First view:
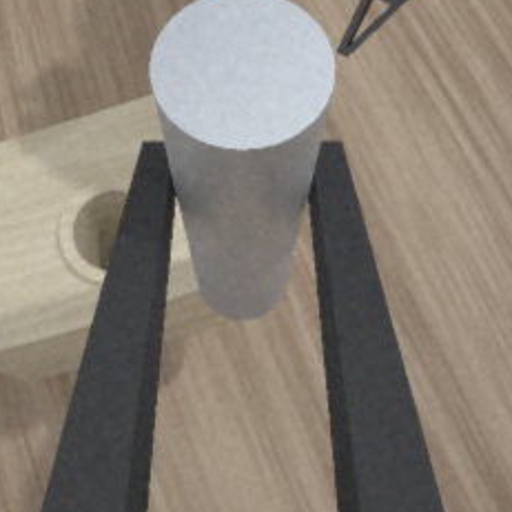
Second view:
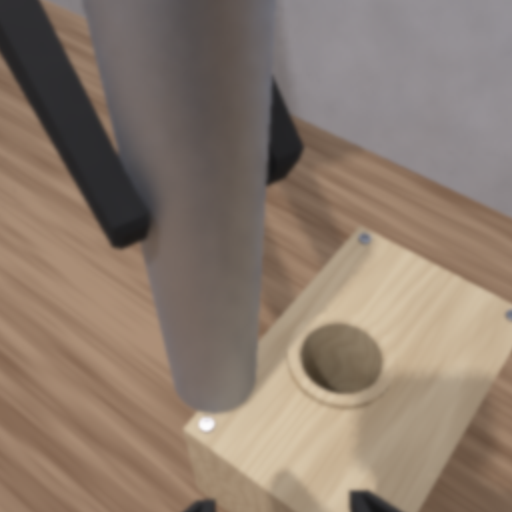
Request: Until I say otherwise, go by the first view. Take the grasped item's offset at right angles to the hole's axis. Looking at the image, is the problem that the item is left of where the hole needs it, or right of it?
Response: It's right of it.

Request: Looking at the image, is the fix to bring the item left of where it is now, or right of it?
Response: The fix is to bring it left.

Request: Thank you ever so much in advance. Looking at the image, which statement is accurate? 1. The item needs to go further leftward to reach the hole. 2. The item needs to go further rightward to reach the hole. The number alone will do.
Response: 1

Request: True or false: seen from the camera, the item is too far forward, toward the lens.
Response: True
